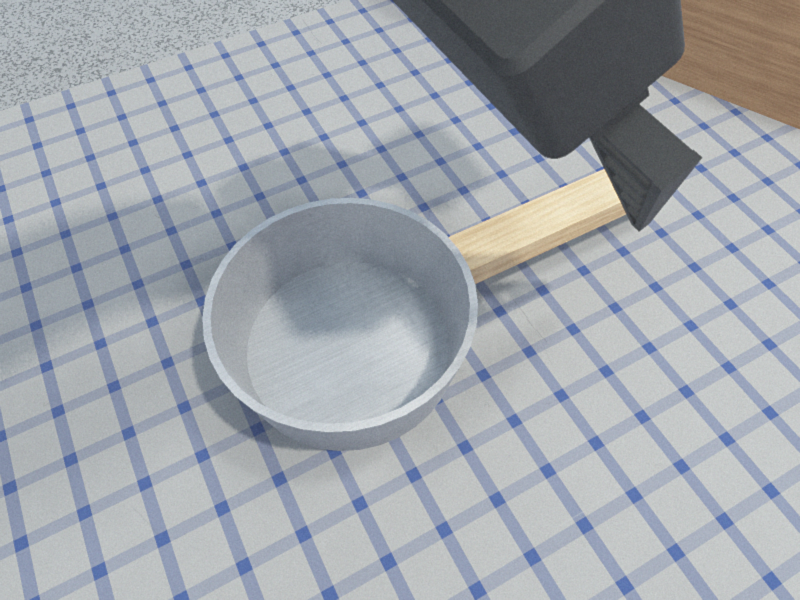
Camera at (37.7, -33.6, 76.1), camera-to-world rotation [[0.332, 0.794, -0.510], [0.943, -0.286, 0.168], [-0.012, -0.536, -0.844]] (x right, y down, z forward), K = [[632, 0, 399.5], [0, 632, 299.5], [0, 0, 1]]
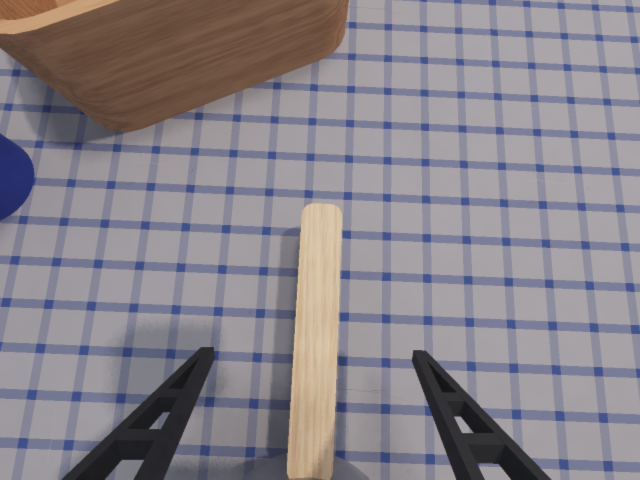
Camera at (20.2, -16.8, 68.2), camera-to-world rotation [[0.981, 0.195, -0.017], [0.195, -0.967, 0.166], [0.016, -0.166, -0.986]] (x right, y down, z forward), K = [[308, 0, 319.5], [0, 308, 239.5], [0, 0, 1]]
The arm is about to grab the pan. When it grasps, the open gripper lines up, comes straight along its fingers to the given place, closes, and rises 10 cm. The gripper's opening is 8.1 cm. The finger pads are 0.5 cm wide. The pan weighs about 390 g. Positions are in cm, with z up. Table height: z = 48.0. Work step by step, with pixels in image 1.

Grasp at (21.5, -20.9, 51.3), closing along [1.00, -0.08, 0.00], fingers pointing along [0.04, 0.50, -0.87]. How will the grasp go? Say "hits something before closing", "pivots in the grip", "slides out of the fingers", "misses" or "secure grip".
Open fingertips: (510, 178) and (570, 303)
Their height above the table: 3.3 cm
Way in: clear.
The fingers overlap it by 0.9 cm from their tips.
Width at the pads: 2.3 cm
Once gripped, the pads press on it about 10° from head-on.
Weight: about 390 g
Center of mass: (368, 320)
That's more twist than the pads can resist.
Answer: pivots in the grip
